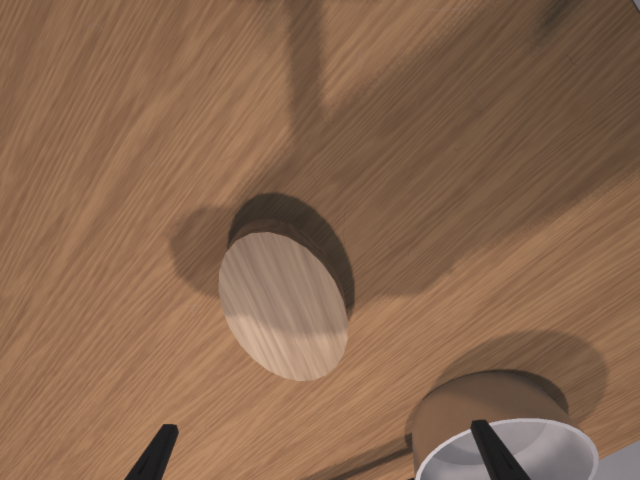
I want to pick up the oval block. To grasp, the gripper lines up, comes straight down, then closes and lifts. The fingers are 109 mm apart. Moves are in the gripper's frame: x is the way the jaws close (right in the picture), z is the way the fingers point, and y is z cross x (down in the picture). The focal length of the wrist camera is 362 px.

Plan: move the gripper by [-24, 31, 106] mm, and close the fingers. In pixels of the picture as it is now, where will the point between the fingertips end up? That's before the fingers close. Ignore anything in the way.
[286, 313]

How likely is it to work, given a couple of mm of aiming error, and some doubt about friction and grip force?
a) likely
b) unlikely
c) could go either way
c

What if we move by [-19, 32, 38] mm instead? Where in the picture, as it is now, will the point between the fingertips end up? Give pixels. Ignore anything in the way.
[285, 399]

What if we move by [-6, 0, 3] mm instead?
[309, 418]

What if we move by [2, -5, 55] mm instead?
[326, 320]

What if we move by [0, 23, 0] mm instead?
[324, 464]
